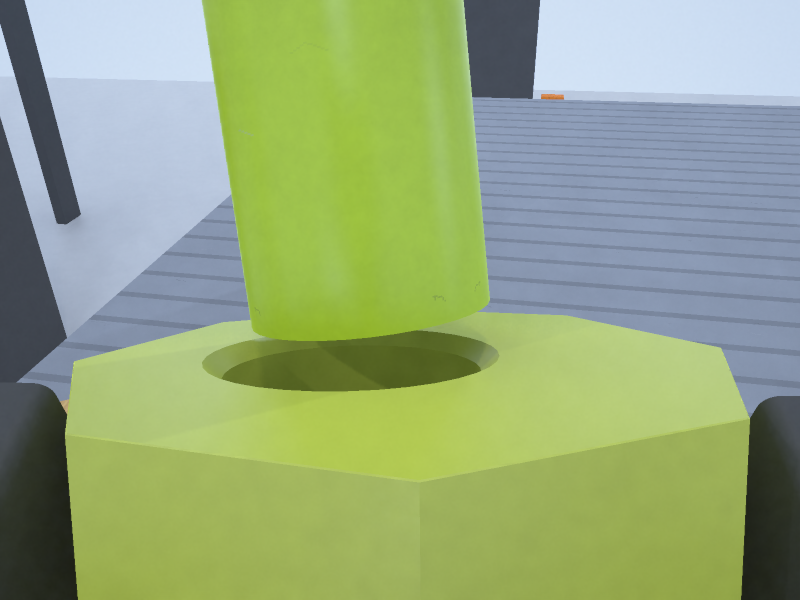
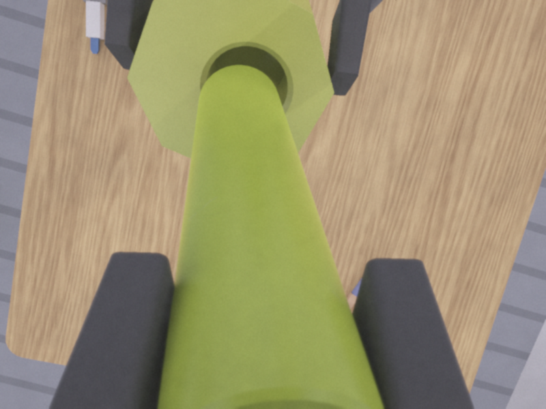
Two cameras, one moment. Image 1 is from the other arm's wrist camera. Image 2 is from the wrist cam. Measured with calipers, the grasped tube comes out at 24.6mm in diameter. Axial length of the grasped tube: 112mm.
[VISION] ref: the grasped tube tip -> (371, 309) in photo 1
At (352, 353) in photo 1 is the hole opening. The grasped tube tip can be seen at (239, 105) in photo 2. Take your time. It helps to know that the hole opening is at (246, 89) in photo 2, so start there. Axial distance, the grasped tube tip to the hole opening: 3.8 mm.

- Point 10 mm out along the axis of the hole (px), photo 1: (350, 252)
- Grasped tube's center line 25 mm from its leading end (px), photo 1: (341, 59)
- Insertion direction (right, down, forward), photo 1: [0.02, 0.99, 0.13]
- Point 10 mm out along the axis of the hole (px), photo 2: (244, 101)
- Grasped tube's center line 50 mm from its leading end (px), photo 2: (246, 182)
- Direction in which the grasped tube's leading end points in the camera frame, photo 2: [-0.09, -0.51, 0.86]
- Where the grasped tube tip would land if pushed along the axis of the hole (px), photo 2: (240, 101)
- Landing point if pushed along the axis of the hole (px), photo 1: (371, 345)
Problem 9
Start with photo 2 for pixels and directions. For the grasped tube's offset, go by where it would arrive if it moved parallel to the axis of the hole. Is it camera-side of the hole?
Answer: No.
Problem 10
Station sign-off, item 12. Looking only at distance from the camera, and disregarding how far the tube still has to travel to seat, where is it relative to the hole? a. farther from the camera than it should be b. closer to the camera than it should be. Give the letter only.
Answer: a
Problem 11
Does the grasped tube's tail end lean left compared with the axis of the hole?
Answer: No
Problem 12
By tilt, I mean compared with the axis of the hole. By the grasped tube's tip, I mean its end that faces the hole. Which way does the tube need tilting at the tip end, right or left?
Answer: Right
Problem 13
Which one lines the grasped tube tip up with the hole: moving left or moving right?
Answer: Right
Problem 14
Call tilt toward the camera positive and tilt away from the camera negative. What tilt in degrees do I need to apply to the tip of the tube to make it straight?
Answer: +4°
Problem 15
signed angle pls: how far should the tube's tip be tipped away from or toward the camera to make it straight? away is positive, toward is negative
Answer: -4°
